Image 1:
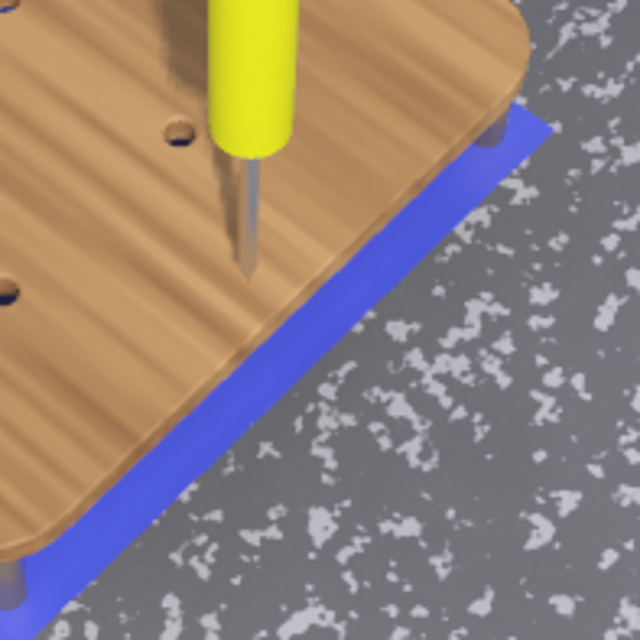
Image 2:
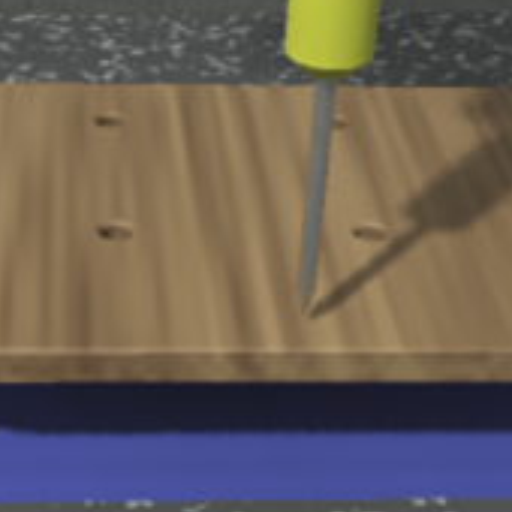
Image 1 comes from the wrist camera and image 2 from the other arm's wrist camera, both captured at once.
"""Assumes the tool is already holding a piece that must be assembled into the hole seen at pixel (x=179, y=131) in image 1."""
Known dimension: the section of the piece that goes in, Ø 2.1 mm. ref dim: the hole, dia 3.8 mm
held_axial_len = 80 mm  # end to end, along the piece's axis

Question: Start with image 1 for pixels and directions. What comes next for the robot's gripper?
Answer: Shift the piece 0.8 cm to the left and 2.2 cm away from the viewer. Then slide it straight in.
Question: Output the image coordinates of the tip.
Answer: [247, 280]
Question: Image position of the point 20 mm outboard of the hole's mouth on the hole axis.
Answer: [175, 21]
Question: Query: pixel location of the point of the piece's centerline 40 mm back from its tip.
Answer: [252, 55]
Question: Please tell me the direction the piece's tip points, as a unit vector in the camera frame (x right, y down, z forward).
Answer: [0.00, 0.42, 0.91]
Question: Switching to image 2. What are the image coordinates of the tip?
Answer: [303, 313]
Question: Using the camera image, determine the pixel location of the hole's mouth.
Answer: [370, 231]
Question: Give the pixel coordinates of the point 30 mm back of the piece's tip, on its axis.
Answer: [329, 45]
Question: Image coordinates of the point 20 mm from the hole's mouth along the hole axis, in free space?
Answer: [390, 71]
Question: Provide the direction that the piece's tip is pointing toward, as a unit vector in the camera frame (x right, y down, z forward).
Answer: [-0.04, 0.82, 0.57]
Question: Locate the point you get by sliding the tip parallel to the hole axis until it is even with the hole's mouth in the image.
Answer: [302, 325]
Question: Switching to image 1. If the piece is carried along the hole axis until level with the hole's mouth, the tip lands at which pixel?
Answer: [247, 287]
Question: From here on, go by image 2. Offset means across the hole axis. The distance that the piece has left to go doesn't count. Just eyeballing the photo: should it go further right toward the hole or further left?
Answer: It should go further right.
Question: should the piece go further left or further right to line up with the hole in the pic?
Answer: further right
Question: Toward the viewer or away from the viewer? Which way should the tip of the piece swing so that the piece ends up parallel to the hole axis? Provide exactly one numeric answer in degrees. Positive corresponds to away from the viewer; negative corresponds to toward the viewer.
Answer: 0
